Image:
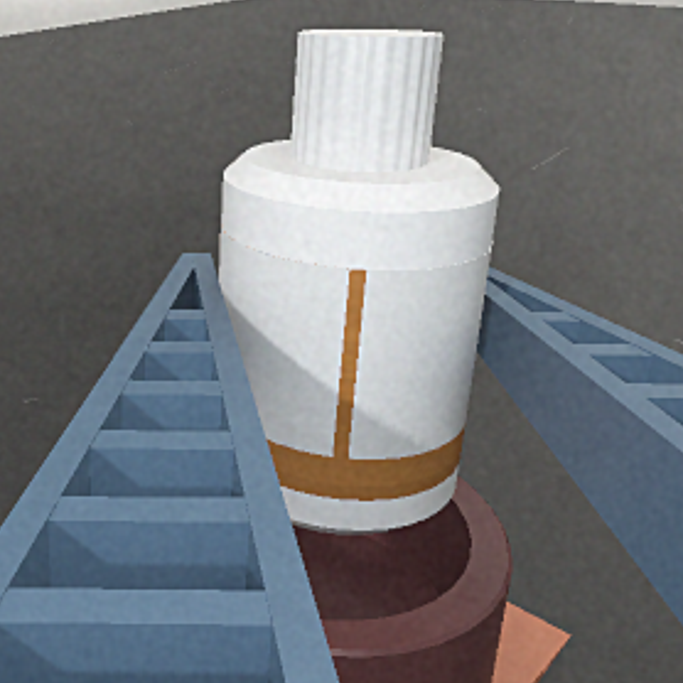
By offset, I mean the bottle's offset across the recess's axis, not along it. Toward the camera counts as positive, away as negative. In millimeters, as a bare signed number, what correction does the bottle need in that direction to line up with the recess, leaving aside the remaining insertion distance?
4.3
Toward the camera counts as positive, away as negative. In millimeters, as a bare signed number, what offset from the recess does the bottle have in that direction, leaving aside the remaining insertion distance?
-4.3
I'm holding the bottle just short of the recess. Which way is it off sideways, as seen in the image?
Right.
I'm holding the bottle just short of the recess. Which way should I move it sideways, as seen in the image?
Left.
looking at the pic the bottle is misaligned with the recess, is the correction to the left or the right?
to the left
